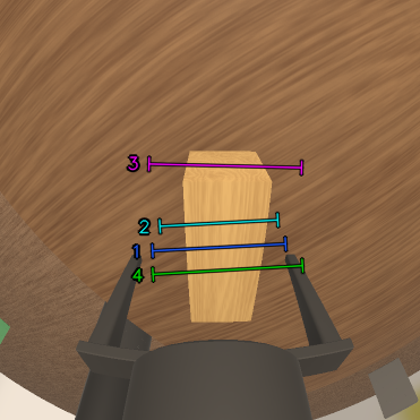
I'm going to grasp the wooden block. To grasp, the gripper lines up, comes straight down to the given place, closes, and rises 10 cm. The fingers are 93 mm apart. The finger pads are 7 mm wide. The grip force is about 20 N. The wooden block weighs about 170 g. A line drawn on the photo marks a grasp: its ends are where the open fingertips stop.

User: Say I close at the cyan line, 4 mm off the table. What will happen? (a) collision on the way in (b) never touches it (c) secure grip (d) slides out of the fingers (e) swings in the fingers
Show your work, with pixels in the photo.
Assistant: Open fingertips: [159, 226] and [277, 219]
Way in: clear.
The fingers overlap it by 48 mm from their tips.
Width at the pads: 46 mm
Once gripped, the pads press on it head-on.
Weight: about 170 g
Center of mass: [222, 243], 2 mm horizontally from the middle of where it's gripped
The pads can hold that.
Answer: c
